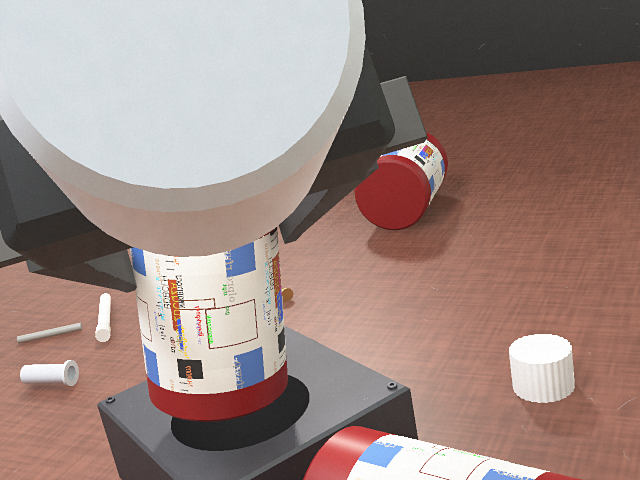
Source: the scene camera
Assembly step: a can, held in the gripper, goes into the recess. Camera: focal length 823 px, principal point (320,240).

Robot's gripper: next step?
Swing the can's top 7 degrees to the left, pivoting on its bottom. Move the can 6.8 mm to the right. Then slide it straight in.
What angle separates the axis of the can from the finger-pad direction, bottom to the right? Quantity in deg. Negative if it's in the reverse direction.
-10
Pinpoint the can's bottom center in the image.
(219,388)
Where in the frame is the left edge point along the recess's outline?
(170,427)
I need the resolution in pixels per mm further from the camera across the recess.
1.1
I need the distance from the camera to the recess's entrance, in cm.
38.0 cm
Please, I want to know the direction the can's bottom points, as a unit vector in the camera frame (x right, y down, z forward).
[0.05, 0.95, 0.31]
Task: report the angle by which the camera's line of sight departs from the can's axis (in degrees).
62
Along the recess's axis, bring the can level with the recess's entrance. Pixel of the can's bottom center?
(225,412)
